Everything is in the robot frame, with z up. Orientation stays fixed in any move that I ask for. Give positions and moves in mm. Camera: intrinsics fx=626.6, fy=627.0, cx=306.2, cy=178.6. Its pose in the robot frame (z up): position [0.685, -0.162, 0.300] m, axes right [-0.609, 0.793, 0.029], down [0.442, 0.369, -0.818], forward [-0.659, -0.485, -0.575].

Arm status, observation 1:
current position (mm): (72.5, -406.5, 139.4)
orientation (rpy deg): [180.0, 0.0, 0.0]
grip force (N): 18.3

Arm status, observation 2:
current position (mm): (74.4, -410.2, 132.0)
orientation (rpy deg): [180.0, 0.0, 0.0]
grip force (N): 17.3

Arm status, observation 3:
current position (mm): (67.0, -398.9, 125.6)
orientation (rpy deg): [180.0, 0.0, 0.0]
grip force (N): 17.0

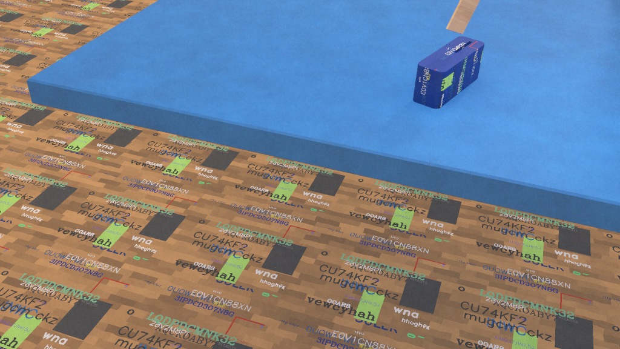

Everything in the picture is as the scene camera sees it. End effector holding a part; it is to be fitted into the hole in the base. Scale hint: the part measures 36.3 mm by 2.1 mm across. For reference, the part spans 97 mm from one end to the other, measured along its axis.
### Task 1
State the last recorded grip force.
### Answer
17.0 N

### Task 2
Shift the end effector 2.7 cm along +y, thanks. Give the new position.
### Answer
(67.0, -371.9, 125.6)

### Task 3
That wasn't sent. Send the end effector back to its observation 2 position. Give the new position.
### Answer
(74.4, -410.2, 132.0)
